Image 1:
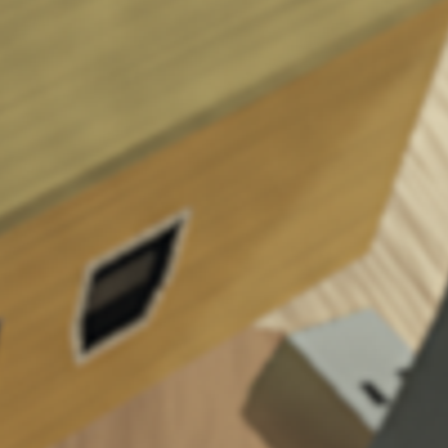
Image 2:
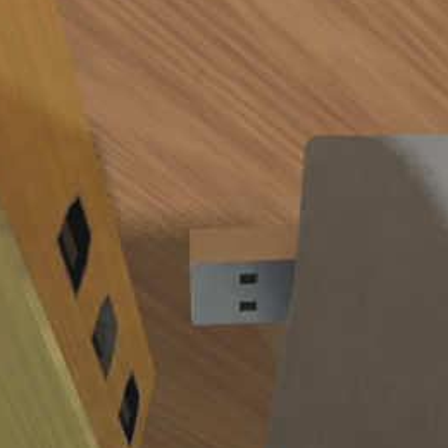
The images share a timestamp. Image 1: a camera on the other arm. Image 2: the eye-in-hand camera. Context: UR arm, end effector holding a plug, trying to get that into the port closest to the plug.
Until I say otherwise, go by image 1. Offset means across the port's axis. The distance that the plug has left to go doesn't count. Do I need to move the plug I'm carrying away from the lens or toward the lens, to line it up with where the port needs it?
I need to move it away from the lens.
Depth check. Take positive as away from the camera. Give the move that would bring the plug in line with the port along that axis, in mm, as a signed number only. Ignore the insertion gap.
+2.7
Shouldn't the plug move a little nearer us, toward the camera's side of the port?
No
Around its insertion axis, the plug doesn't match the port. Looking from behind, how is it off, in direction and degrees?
Clockwise by 10°
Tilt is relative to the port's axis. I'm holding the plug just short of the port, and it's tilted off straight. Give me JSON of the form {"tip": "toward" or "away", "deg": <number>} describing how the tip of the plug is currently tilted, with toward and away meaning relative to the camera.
{"tip": "toward", "deg": 2}
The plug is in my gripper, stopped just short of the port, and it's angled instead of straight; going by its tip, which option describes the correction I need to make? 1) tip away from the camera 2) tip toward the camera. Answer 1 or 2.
1
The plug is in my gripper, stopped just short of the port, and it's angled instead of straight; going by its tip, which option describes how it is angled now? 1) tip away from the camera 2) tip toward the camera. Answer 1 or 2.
2
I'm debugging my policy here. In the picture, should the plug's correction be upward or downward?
Downward
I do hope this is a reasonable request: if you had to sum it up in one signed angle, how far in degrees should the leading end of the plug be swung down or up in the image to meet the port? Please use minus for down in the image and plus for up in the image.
-11°
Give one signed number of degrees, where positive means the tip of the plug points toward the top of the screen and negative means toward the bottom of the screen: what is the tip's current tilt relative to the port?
11
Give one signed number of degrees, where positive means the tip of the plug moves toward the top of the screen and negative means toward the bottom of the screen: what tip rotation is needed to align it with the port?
-11
